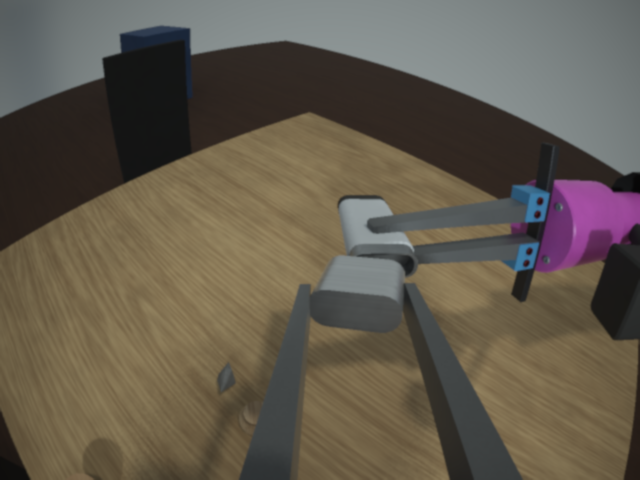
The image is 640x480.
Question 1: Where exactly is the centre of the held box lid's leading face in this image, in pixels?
(365,274)

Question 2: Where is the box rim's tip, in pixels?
(385,266)

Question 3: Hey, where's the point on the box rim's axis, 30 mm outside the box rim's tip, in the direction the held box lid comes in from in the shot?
(400,306)

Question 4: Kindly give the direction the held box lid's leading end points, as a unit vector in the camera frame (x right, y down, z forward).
[0.22, -0.39, 0.89]

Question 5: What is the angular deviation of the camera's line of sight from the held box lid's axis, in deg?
28.4

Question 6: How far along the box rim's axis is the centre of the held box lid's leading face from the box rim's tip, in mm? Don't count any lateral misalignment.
6.4 mm

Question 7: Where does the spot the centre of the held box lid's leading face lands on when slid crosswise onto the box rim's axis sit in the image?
(387,273)

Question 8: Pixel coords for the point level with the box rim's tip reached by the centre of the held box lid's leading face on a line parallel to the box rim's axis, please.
(363,266)

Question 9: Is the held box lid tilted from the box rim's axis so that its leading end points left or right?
Right

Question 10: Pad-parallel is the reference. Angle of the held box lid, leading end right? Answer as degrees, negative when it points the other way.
12.5

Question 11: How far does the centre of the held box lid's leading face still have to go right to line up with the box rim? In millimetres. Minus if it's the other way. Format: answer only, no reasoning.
8.7

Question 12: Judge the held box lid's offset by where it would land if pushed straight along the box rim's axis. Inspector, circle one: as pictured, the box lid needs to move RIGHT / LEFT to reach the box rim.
Right

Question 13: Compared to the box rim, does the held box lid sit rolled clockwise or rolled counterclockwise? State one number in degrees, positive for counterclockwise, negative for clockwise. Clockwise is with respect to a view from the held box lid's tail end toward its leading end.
0.7

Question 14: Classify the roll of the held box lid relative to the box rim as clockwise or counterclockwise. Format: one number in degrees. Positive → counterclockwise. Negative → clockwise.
0.7

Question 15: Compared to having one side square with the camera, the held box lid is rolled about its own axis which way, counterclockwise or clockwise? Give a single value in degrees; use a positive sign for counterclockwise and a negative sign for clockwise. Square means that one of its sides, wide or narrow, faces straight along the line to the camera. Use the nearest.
11.9

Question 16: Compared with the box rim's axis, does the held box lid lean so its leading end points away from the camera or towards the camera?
Away

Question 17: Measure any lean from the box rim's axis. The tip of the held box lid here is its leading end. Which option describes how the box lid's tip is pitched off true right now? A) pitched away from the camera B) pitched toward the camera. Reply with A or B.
A
